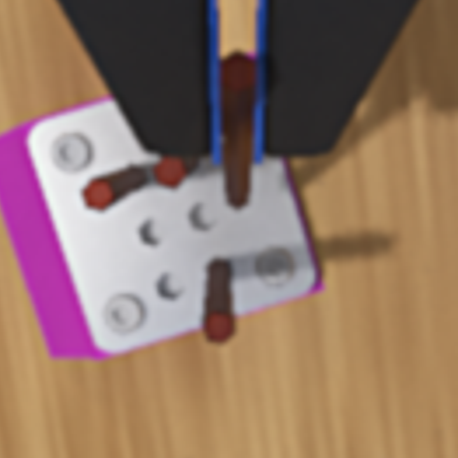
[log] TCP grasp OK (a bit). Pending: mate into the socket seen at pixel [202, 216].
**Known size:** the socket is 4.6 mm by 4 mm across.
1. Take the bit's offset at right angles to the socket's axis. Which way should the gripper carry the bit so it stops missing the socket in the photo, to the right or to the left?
It should carry it to the left.
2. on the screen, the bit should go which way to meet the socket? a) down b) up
a
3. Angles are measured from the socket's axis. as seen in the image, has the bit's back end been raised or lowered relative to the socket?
it's been raised.
